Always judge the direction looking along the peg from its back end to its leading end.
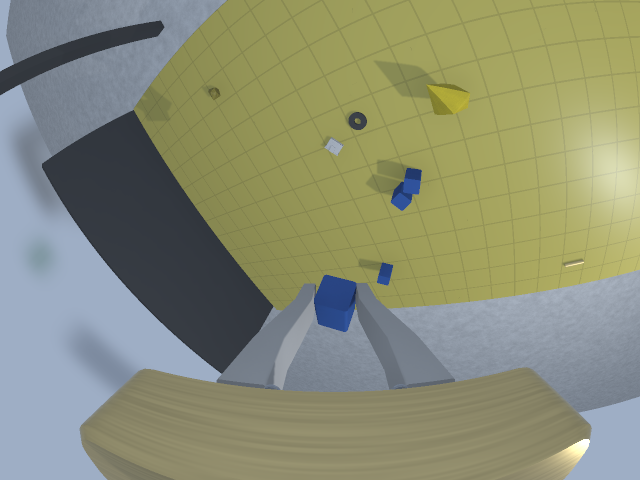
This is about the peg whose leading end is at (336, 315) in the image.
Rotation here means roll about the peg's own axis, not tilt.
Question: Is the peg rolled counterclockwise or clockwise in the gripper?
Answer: clockwise
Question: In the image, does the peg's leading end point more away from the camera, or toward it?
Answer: away
